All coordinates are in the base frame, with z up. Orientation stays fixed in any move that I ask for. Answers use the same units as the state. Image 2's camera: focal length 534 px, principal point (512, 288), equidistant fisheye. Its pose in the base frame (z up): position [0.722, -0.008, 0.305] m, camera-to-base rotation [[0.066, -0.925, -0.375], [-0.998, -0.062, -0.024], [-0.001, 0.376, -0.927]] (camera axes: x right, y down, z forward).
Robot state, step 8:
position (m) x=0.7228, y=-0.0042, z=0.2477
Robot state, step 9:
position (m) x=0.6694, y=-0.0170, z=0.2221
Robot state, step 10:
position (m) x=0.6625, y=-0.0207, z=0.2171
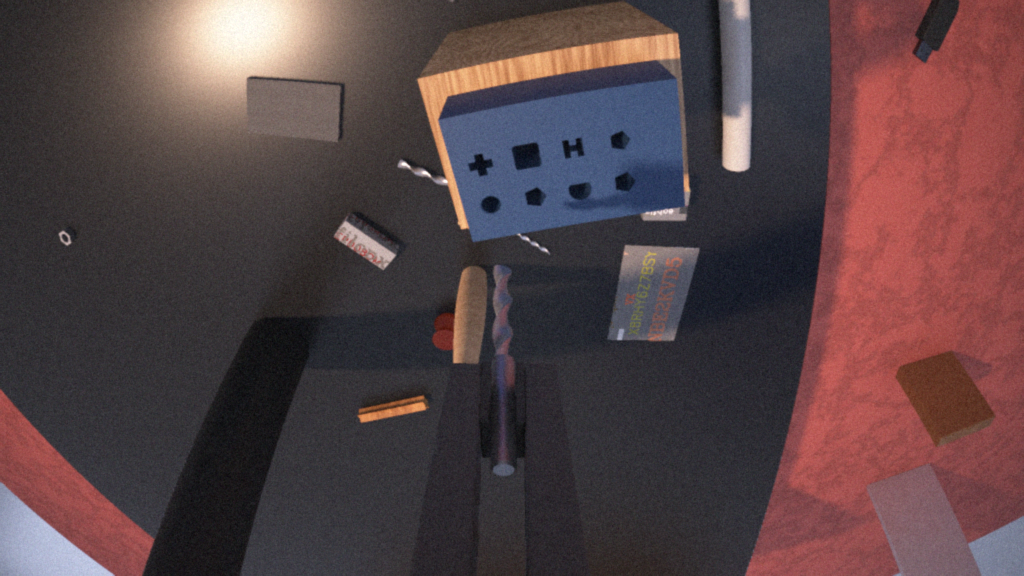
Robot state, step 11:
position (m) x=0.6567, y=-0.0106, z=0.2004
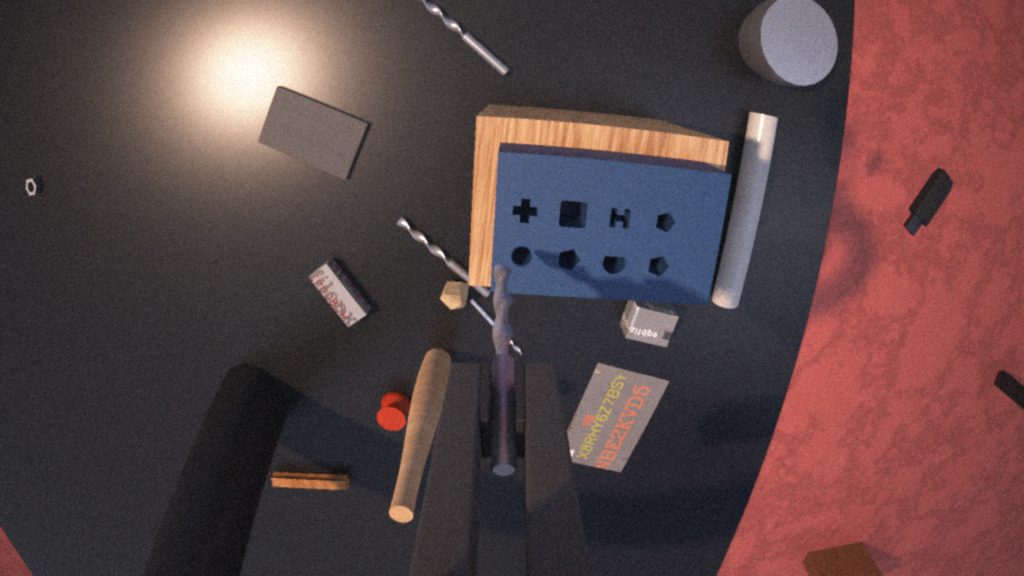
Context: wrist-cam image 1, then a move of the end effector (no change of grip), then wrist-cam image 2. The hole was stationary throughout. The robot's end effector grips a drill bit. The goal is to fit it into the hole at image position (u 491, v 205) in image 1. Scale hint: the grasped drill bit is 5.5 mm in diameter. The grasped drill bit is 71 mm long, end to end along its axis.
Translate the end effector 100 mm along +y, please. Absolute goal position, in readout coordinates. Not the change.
x=0.6567, y=0.0894, z=0.2004
